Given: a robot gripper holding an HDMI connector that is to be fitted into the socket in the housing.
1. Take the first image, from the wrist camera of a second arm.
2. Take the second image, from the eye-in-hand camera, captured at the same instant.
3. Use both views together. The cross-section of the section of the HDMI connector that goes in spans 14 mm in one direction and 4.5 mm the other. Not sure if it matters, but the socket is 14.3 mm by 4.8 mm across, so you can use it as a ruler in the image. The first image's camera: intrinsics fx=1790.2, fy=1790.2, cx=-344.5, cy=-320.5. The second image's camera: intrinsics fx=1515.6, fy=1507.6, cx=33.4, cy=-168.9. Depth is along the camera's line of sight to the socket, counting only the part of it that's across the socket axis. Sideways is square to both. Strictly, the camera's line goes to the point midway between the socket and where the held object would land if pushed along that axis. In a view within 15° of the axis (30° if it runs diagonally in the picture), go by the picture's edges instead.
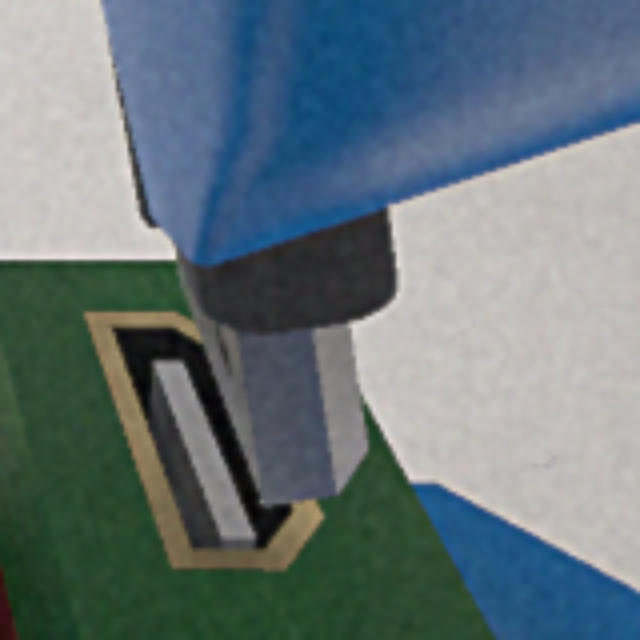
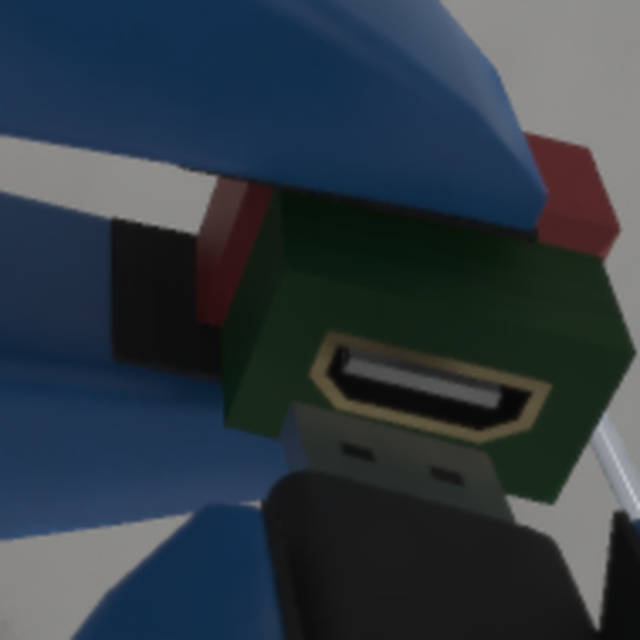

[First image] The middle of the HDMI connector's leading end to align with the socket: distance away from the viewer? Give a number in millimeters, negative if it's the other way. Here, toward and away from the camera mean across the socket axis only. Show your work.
The first image: leading end at [274, 381], socket at [202, 428]
The second image: leading end at [378, 452], socket at [424, 391]
Let g be the gap along the axis, d the offset away from the first image's camera, and s the offset to the right in the first image
s ≈ 2.7 mm
In the first image it looks 2.4 mm out along the axis: 0.8 g + 0.6 d - 0.01 s = 2.4
In the second image it looks -3.8 mm across the axis (right is positive): 0.69 d - 0.73 s = -3.8
Solving: g = 5.0 mm, d = -2.7 mm
Answer: 2.7

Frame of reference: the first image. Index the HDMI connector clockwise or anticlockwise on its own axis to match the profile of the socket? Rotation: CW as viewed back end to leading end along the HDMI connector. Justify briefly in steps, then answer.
Across its leading end, its midline runs from [219, 389] to [330, 373]
Matched to the socket, that would run from [219, 391] to [329, 371]
So it's rolled about 2° clockwise
Answer: Anticlockwise

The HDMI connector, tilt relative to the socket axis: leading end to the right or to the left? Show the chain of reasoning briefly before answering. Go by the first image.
Leading end at [274, 381]
10 mm back along its center line: [241, 169]
If it were straight, that would be at [297, 166]
The difference has a component of 55.8 px to the left
At about 26.96 px/mm, that's 55.8 / 26.96 = 2.1 mm
Its back end leans asin(2.1 / 10) = 12° that way, so its leading end points to the right
Answer: Right

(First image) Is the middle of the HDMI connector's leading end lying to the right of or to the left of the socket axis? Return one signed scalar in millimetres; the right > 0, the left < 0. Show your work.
Leading end at [274, 381], socket at [202, 428]
Gap along the axis ≈ 5.1 mm
Pushed straight in, it lands at [263, 485]
Its miss has a component of 66.8 px to the right
Scale that way ≈ 25.04 px/mm
Offset = 66.8 / 25.04 = 2.7 mm
Answer: 2.7
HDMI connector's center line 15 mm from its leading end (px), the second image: [428, 611]
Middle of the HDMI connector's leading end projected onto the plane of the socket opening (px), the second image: [370, 395]

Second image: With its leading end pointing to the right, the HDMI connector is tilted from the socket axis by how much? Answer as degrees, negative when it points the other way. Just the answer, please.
-6

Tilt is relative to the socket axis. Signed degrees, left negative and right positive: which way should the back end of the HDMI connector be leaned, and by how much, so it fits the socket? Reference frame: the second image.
-6°
